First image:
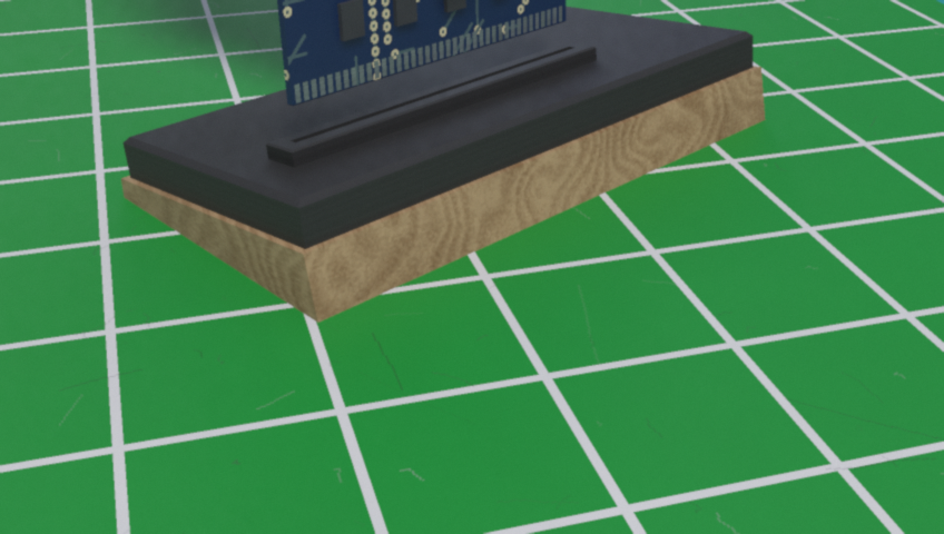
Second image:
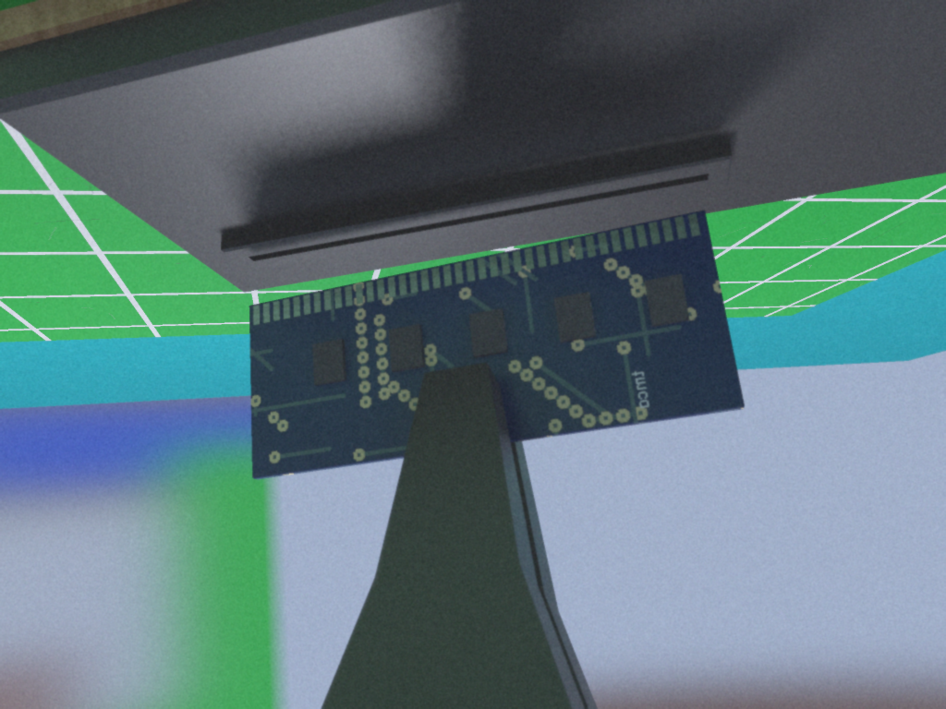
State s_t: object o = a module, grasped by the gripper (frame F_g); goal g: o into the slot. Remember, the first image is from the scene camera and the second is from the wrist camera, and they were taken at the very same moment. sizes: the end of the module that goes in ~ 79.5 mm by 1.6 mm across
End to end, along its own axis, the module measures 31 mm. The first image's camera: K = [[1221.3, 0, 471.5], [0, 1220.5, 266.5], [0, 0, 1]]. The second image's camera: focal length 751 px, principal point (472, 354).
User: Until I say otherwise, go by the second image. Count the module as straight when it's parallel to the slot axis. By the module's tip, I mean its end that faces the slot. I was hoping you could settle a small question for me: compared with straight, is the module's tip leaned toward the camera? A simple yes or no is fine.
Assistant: Yes
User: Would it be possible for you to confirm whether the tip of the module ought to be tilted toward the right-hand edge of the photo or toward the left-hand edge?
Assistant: It ought to be tilted toward the right-hand edge.
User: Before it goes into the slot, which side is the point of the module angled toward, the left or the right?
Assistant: It's angled toward the left.
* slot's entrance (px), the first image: (445, 90)
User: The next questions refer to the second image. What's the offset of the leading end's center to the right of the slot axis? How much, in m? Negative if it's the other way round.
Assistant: -0.0011
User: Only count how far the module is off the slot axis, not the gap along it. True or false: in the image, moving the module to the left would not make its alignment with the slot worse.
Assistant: False
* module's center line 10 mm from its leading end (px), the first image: (438, 12)
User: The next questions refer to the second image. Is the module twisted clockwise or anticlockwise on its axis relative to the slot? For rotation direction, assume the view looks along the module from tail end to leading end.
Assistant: anticlockwise
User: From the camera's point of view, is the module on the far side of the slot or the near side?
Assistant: The far side
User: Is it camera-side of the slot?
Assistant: No.
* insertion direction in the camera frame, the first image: [0.08, 0.91, 0.41]
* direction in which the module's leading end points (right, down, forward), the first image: [0.03, 0.90, 0.44]
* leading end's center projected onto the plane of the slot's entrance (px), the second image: (458, 224)
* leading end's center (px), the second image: (460, 262)
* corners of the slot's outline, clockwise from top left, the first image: (295, 138), (564, 47), (571, 49), (301, 140)
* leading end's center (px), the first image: (440, 59)
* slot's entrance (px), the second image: (464, 220)
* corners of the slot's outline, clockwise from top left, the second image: (255, 255), (699, 175), (698, 181), (260, 260)
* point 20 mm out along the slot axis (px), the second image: (471, 331)
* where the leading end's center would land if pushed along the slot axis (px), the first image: (443, 92)
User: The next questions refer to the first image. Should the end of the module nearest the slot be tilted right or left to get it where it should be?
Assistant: right
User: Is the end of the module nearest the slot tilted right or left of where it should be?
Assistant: left
